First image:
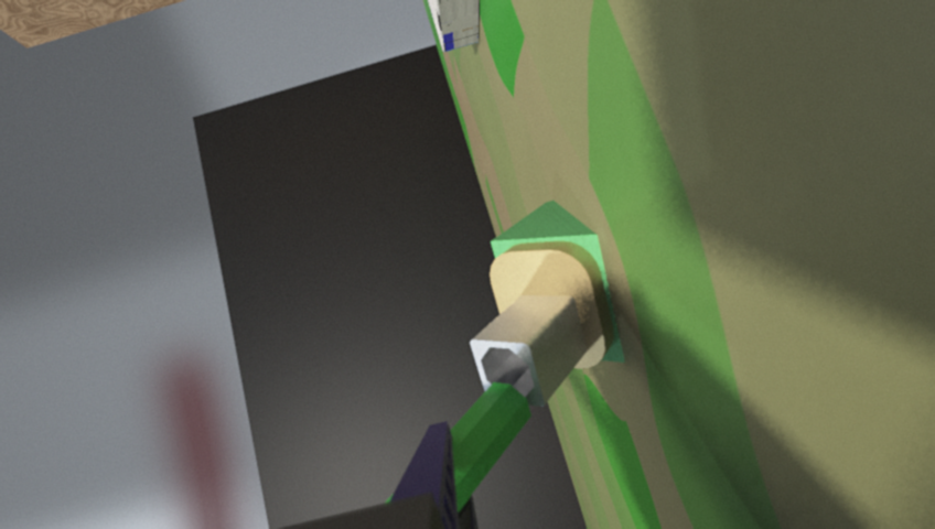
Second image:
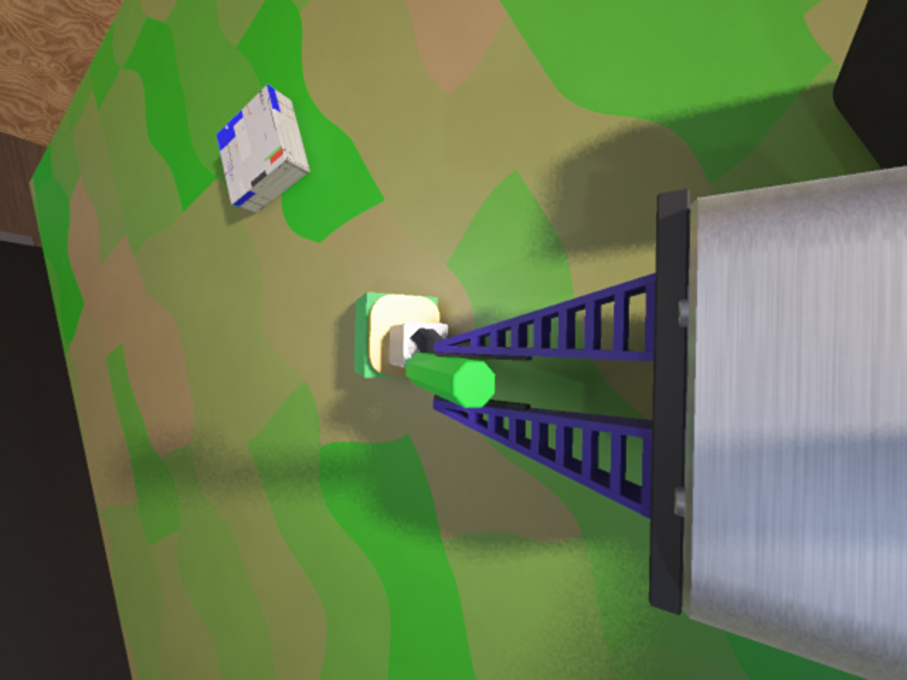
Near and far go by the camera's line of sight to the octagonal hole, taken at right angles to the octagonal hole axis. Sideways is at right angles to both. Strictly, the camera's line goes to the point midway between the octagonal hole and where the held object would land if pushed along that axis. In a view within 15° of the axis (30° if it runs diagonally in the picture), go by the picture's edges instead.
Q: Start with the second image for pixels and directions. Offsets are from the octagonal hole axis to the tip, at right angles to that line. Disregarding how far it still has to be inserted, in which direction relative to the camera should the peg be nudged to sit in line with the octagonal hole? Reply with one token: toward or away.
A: away
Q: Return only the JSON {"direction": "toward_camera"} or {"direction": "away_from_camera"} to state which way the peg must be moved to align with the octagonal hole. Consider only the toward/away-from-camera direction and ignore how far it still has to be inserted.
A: {"direction": "away_from_camera"}
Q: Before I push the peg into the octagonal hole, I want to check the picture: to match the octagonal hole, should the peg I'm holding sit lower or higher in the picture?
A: higher
